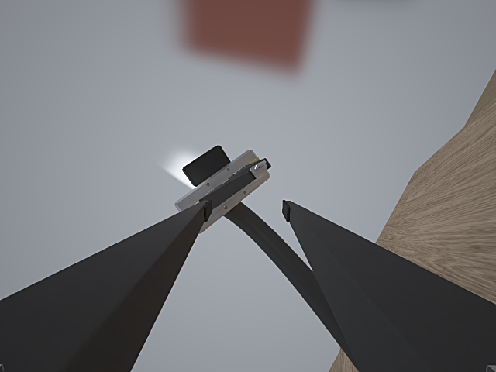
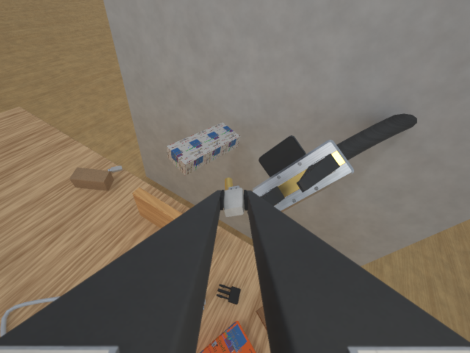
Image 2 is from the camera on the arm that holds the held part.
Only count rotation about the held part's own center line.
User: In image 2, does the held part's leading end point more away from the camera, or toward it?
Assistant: Away
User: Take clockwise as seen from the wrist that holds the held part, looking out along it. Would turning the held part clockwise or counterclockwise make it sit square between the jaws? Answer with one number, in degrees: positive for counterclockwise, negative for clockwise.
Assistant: -11
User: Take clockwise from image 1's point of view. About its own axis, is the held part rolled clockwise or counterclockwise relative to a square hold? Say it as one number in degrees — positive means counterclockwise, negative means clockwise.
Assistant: -11
